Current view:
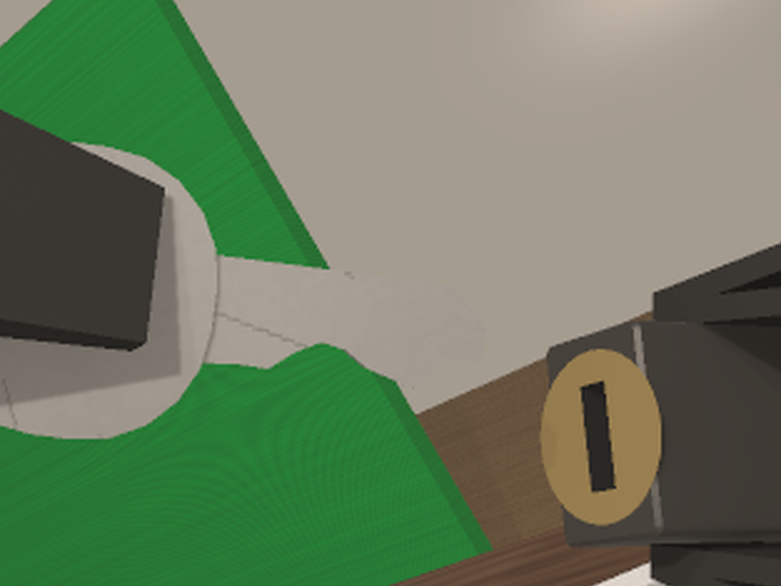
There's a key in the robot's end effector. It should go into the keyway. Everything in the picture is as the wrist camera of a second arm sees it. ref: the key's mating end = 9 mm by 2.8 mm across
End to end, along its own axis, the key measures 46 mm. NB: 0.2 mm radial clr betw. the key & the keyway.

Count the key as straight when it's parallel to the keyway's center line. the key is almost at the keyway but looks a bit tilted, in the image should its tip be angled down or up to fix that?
its tip should be angled up.

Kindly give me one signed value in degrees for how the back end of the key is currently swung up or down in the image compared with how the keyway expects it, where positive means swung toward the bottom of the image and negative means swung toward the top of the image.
-6.3°

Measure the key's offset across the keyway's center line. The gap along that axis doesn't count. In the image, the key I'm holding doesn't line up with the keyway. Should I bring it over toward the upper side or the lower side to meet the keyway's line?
lower

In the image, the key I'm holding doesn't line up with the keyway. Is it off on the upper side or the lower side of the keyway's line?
upper

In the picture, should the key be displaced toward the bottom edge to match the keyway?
Yes

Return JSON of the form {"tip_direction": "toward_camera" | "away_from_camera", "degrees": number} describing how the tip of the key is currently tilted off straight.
{"tip_direction": "toward_camera", "degrees": 22.1}

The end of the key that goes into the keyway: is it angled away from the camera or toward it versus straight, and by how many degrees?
Toward the camera, 22.1°
